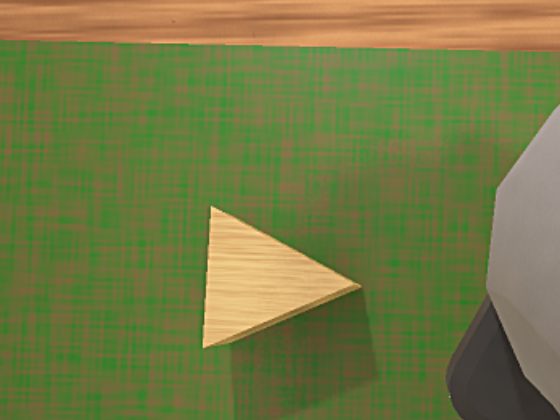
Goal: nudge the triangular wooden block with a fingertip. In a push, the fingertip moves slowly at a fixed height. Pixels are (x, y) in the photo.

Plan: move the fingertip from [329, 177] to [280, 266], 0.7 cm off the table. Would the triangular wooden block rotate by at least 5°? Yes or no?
No
